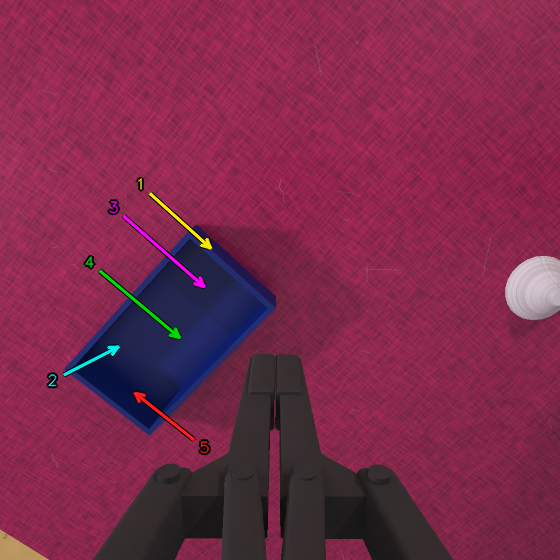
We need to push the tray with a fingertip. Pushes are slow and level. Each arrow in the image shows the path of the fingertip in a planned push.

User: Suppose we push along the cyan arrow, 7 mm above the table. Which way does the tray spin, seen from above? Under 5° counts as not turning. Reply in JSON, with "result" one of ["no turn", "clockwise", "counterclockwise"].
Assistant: {"result": "no turn"}
